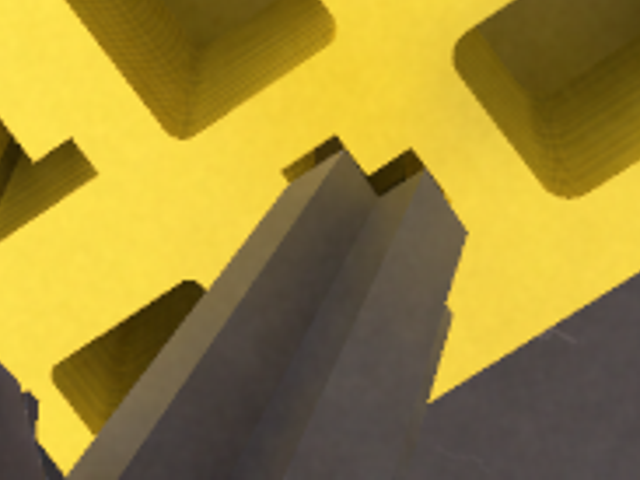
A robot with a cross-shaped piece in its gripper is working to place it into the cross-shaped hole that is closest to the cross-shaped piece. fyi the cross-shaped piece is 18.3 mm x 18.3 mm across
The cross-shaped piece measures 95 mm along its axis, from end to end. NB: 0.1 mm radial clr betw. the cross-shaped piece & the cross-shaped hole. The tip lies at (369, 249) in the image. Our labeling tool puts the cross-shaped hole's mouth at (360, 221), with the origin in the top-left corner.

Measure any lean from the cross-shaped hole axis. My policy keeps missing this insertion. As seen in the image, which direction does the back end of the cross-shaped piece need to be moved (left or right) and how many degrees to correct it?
Right, 8 degrees
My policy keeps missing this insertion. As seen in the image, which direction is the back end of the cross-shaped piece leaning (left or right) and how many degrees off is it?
Left, 8 degrees
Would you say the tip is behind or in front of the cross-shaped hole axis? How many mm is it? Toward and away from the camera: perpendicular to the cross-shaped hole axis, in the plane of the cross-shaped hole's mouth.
In front, 4.1 mm
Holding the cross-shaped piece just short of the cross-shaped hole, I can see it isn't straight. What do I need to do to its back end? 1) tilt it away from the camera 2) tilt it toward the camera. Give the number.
1
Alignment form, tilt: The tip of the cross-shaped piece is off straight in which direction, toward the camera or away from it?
The tip is off straight by 12° away from the camera.
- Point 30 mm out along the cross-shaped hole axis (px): (361, 383)
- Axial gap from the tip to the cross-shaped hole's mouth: 13.7 mm
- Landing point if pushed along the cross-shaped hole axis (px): (368, 184)
